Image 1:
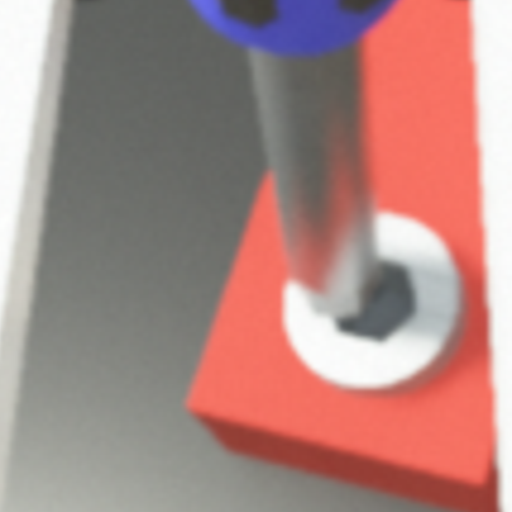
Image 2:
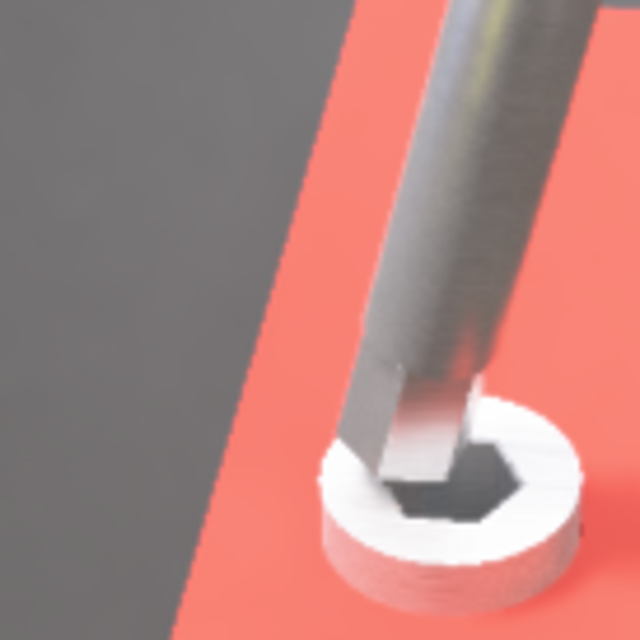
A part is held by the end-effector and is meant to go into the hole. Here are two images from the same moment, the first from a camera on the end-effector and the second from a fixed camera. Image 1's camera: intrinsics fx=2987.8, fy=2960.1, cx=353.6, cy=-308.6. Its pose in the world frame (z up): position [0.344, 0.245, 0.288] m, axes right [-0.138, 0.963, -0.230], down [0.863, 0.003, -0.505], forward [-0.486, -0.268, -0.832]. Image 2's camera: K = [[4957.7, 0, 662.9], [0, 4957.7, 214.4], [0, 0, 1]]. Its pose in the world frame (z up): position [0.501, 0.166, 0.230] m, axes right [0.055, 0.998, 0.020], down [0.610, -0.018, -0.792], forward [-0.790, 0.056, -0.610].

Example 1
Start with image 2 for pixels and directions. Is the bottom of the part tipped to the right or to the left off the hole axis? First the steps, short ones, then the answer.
Bottom at [399, 443]
30 mm back along its center line: [499, 92]
If it were straight, that would be at [393, 69]
The difference has a component of 105.2 px to the right
At about 16.34 px/mm, that's 105.2 / 16.34 = 6.4 mm
Its upper end leans asin(6.4 / 30) = 12° that way, so its bottom points to the left
Answer: left
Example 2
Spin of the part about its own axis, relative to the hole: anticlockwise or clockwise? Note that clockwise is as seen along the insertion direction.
anticlockwise
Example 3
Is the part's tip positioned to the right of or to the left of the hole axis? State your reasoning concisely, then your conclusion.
Bottom at [399, 443], hole at [451, 477]
Gap along the axis ≈ 2.0 mm
Pushed straight in, it lands at [400, 466]
Its miss has a component of 50.6 px to the left
Scale that way ≈ 15.36 px/mm
Offset = 50.6 / 15.36 = 3.3 mm
Answer: left
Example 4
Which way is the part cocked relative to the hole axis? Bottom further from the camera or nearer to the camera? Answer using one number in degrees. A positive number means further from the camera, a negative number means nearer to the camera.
3
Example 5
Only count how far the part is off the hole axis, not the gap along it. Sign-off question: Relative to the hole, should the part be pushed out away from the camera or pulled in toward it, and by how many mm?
In toward the camera, 1.2 mm
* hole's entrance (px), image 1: [371, 298]
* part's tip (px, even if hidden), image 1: [335, 278]
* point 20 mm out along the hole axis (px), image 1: [321, 225]
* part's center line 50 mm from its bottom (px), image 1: [316, 111]
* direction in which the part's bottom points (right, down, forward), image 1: [0.03, 0.45, 0.89]
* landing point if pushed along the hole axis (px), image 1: [340, 284]
